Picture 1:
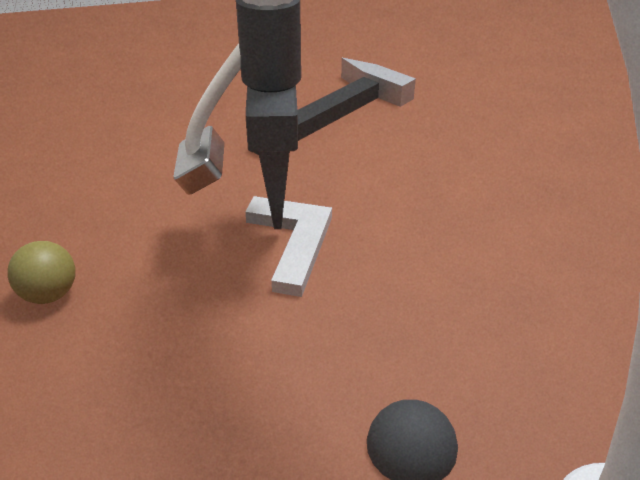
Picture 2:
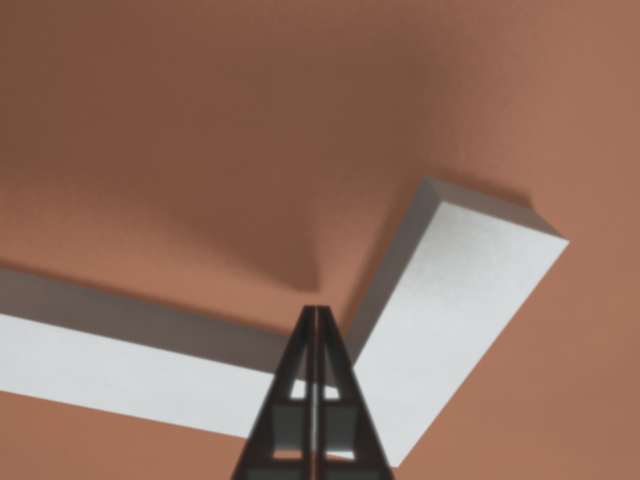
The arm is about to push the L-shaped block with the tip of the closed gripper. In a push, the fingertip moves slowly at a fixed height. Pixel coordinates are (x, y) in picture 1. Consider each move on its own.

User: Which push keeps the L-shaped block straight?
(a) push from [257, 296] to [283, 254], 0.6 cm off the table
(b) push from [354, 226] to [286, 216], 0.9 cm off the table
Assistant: (a)

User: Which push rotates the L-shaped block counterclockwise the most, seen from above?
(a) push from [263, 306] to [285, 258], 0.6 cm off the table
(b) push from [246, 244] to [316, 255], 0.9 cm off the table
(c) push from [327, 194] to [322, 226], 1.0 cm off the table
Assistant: (b)

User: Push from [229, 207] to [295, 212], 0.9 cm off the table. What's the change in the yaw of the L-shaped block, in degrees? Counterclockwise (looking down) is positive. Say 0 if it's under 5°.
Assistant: -24

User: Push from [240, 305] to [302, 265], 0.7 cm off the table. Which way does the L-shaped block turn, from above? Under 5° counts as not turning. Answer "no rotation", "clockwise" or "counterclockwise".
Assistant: counterclockwise

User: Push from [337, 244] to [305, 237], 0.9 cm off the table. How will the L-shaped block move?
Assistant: It slides along with almost no turn.
